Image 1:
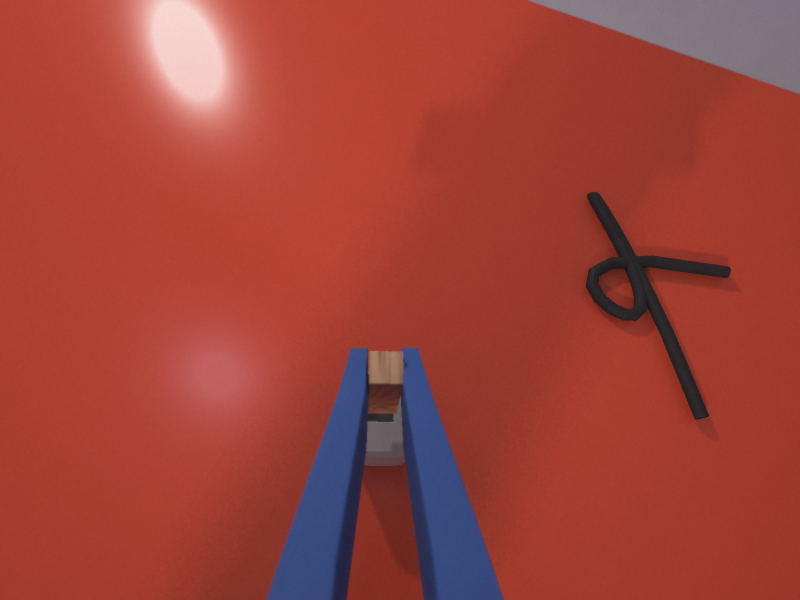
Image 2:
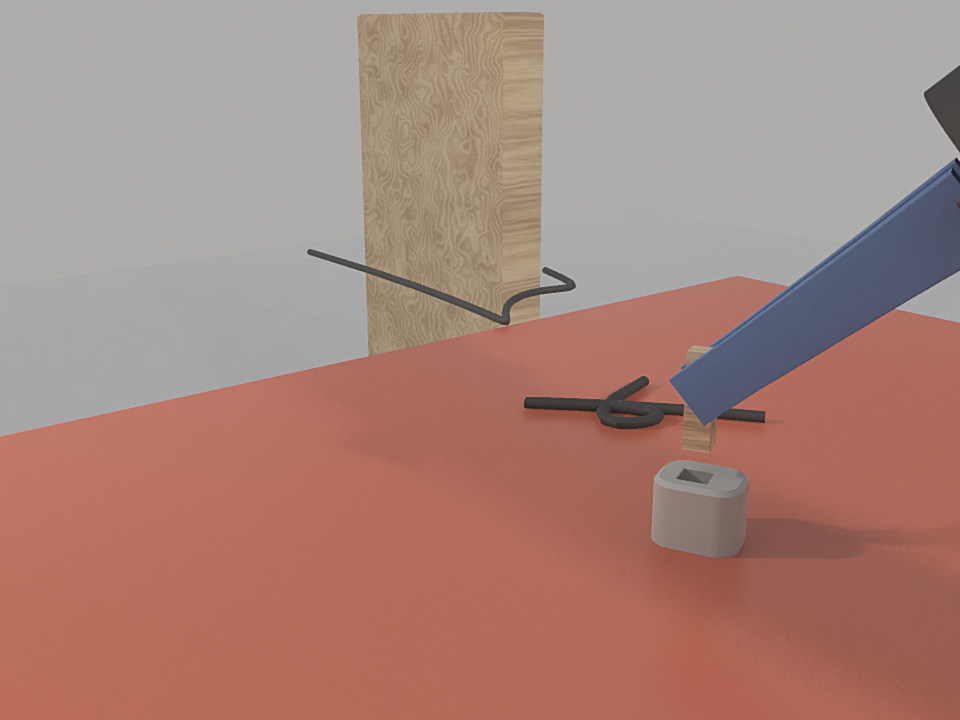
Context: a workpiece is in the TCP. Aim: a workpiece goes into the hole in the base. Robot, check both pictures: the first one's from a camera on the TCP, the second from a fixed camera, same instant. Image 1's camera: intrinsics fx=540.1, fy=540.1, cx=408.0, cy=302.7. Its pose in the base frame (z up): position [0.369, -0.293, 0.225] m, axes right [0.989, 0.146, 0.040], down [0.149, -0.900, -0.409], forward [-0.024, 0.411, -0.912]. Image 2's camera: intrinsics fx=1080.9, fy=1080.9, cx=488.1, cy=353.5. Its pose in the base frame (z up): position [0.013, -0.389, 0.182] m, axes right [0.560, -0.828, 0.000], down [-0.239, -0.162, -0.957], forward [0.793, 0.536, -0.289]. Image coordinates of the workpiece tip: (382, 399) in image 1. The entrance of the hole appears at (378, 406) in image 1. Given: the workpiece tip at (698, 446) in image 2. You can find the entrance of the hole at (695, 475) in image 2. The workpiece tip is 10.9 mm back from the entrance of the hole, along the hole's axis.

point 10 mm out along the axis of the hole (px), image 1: (378, 399)
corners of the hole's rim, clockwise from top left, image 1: (364, 391), (394, 391), (393, 421), (362, 421)
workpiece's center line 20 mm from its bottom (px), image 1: (384, 383)
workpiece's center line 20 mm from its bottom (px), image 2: (701, 394)
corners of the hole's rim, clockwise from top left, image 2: (684, 467), (714, 472), (706, 484), (676, 478)
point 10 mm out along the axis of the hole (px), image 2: (697, 450)
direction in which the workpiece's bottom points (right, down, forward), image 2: [-0.01, 0.97, 0.25]
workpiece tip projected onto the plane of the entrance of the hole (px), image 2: (697, 474)
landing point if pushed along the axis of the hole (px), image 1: (382, 406)

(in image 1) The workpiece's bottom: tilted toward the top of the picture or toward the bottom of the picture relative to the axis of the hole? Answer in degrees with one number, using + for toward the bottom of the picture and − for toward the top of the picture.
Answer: 1

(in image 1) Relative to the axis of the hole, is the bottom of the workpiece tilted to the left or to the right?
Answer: left

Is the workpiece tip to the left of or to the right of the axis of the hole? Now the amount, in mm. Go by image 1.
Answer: right, 1.3 mm

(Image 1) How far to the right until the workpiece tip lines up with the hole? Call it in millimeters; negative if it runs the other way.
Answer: -1.3

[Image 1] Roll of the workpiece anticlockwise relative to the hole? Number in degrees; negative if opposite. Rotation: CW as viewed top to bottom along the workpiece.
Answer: 2

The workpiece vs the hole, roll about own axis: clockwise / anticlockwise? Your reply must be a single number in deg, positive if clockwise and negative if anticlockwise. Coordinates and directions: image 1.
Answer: -2

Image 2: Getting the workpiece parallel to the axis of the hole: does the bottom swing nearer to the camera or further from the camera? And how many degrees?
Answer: further, 2°

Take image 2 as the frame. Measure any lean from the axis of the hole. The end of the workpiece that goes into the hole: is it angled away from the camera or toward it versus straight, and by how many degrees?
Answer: Toward the camera, 2°
